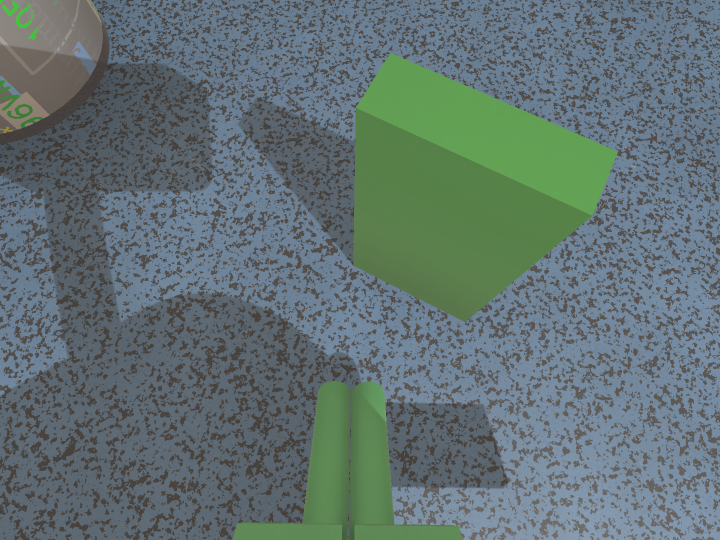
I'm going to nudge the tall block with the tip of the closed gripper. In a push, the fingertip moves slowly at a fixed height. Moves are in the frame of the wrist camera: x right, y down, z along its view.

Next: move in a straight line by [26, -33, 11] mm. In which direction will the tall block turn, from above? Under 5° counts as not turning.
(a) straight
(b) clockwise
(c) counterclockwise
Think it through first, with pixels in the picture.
The push goes from [351, 401] to [440, 277].
In the picture, it goes mostly up.
The center of mass is at [439, 228]. Projected to the push's height, it's at [421, 265].
The push's line passes right of the center of mass.
Pushing up, right of the center of mass, turns it counterclockwise.
Answer: c

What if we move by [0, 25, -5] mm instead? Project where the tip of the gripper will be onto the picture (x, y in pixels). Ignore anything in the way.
[350, 502]

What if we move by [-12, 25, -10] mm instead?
[301, 512]

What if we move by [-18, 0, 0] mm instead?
[283, 401]
